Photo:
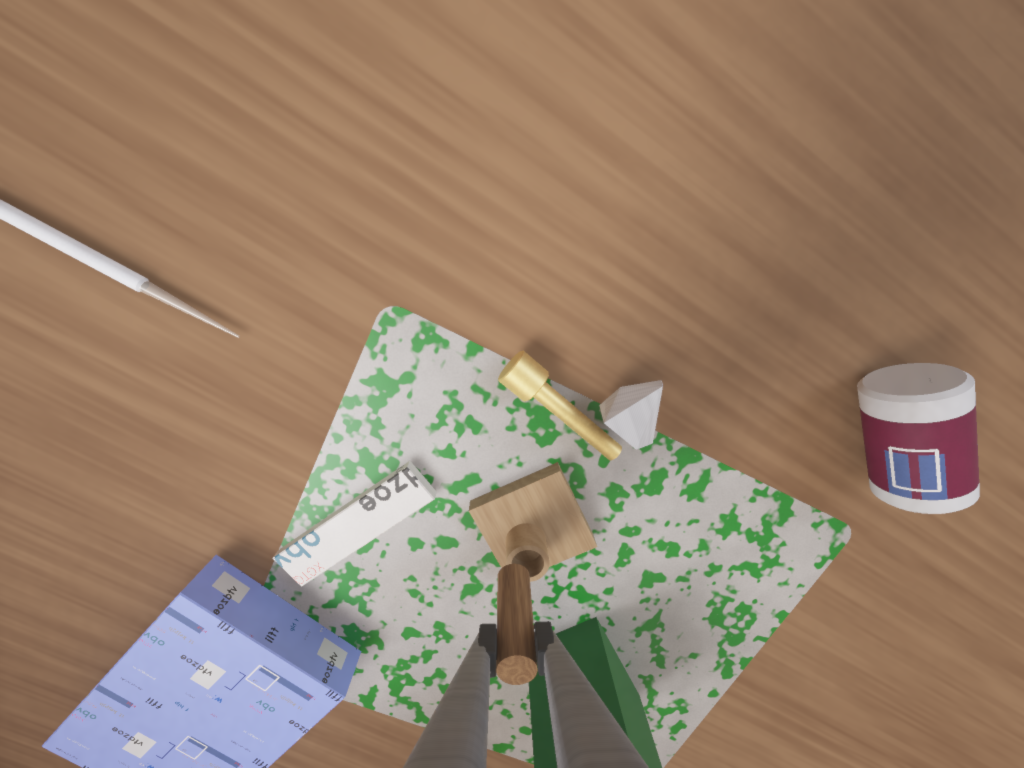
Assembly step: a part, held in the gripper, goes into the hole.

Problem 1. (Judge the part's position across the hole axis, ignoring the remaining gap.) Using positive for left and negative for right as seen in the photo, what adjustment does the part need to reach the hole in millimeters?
-6.4 mm
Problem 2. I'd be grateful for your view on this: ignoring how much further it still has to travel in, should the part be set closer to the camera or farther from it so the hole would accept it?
farther
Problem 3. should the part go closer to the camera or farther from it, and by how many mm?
farther from the camera, 1.1 mm
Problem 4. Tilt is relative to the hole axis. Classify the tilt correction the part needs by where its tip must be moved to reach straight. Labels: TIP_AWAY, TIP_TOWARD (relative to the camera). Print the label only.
TIP_AWAY
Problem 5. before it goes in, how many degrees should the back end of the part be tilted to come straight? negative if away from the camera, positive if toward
+3°
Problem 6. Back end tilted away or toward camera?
away
